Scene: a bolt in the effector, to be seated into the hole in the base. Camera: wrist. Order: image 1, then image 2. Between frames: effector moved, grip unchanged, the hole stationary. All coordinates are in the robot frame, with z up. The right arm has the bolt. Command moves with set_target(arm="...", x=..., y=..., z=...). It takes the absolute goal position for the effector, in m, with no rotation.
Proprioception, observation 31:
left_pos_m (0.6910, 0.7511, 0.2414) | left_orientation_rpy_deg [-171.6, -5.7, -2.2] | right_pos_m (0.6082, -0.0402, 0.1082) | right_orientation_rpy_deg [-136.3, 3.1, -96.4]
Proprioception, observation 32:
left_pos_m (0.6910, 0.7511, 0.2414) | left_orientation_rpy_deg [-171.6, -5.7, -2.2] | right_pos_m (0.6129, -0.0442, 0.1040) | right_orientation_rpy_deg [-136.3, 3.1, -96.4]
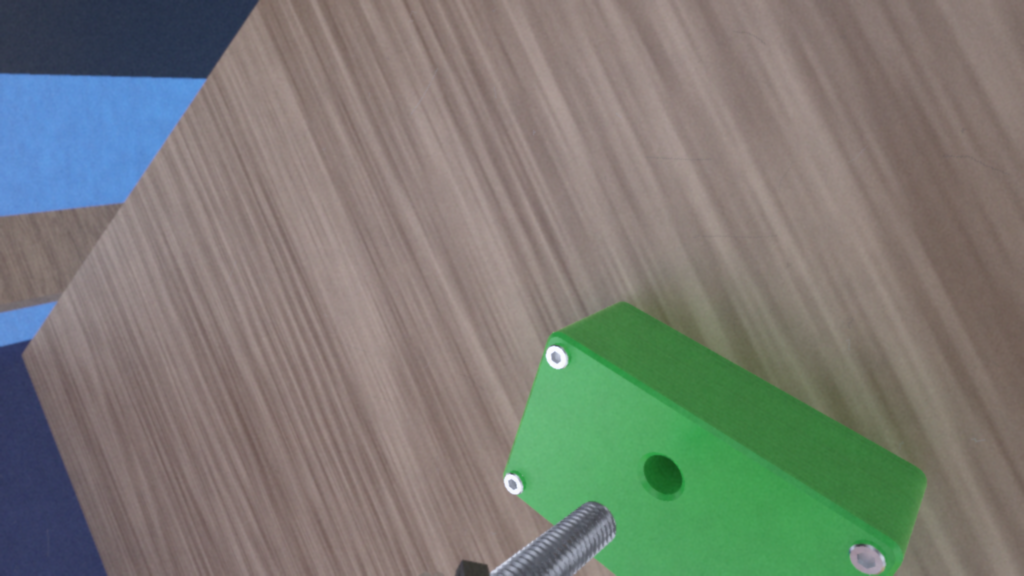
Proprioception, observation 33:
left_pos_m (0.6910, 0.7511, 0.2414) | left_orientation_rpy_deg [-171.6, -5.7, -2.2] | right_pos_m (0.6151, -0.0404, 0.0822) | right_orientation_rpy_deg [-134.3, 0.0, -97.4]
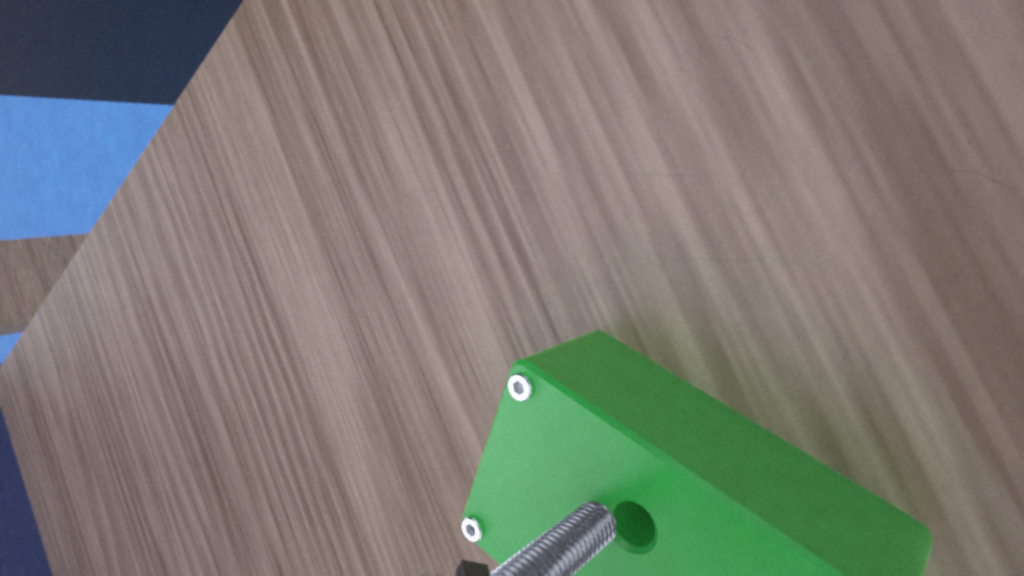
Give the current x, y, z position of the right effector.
(0.6151, -0.0404, 0.0822)
